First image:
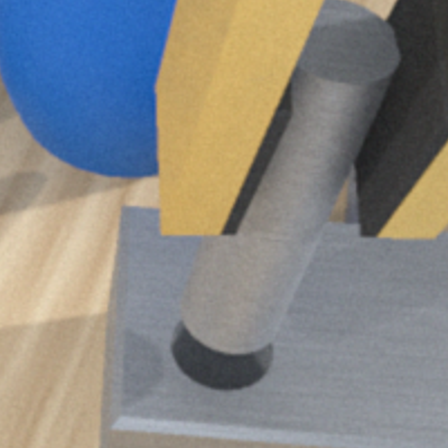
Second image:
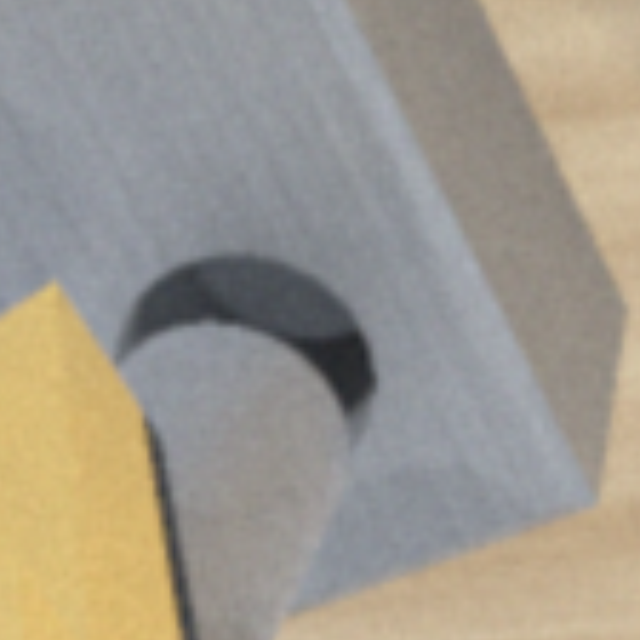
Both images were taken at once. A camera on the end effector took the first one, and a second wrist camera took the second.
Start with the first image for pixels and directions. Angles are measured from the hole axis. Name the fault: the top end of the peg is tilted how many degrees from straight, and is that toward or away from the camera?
2 degrees away from the camera
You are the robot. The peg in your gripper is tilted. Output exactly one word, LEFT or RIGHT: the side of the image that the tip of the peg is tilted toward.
LEFT
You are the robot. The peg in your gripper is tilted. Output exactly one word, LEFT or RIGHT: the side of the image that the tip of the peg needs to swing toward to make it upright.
RIGHT
